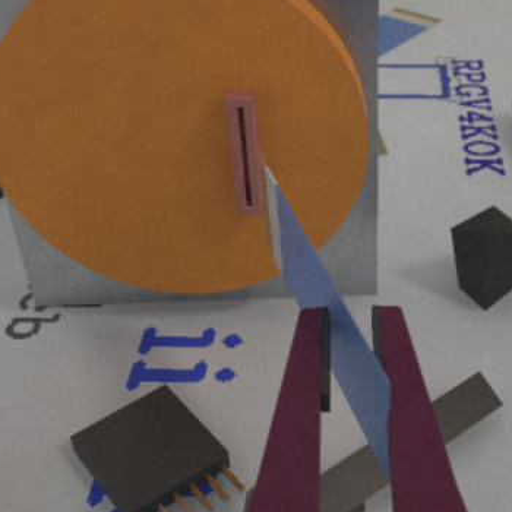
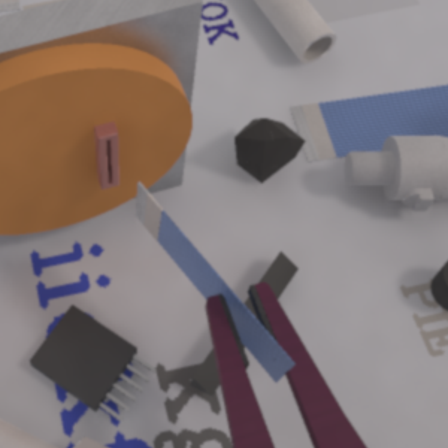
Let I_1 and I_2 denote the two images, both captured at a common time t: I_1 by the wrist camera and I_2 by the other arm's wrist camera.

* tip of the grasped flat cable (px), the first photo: (264, 202)
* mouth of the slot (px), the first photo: (244, 159)
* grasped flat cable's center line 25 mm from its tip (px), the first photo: (308, 284)
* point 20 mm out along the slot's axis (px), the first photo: (237, 215)
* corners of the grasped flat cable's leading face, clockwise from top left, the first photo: (258, 157), (261, 156), (269, 244), (267, 244)
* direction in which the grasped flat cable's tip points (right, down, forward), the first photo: [-0.38, -0.58, 0.72]
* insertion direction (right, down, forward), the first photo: [-0.03, -0.56, 0.83]
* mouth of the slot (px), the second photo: (109, 163)
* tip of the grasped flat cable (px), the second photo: (137, 199)
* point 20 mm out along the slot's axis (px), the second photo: (131, 224)
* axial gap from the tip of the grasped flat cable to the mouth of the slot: 11.5 mm
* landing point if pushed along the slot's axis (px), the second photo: (124, 164)
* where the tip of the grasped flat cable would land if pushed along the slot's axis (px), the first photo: (267, 171)
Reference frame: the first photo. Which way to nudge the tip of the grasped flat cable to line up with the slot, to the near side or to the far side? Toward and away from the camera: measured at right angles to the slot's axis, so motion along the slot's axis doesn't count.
near side
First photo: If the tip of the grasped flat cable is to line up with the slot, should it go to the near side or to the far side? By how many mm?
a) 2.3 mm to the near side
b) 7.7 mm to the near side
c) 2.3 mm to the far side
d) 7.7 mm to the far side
a
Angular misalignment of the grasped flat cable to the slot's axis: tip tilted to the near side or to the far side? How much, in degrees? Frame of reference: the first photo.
near side, 1°
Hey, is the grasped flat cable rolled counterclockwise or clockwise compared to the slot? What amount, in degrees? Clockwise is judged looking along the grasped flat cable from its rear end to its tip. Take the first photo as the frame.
counterclockwise, 1°
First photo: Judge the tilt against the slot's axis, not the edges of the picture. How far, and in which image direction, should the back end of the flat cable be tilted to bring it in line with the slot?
21° to the left
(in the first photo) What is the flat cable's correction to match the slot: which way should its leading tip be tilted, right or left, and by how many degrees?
Right, 21 degrees
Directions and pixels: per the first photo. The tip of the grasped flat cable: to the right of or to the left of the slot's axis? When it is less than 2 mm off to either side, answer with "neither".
right
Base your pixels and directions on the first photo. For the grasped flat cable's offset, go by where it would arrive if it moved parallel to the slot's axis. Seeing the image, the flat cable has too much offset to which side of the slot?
The right
